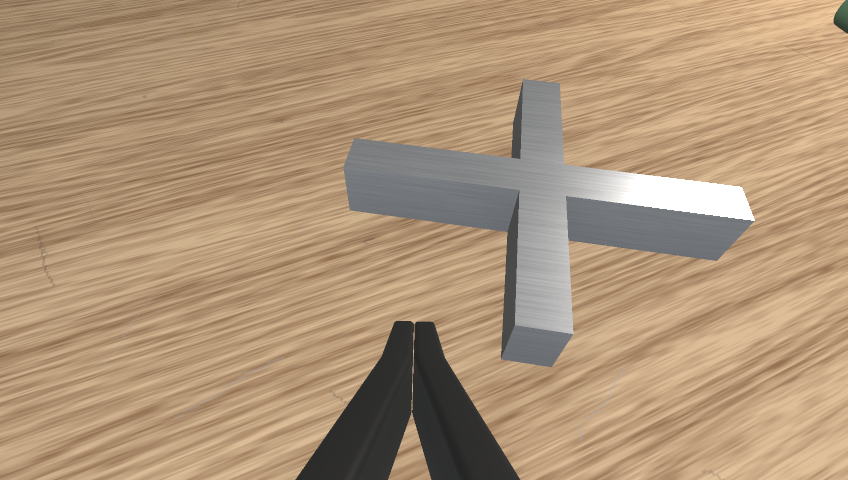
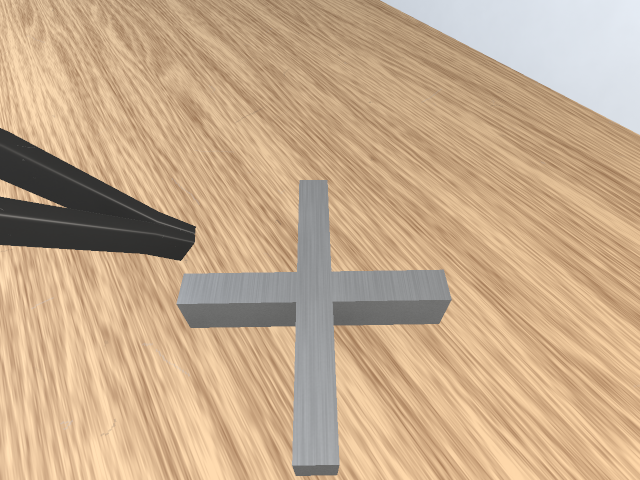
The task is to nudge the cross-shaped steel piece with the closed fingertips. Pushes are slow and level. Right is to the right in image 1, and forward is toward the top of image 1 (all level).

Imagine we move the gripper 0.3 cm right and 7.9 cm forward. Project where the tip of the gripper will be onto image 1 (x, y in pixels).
(424, 159)

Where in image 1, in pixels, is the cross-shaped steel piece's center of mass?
(535, 199)

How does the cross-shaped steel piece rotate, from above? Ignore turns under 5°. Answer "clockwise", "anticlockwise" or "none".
clockwise
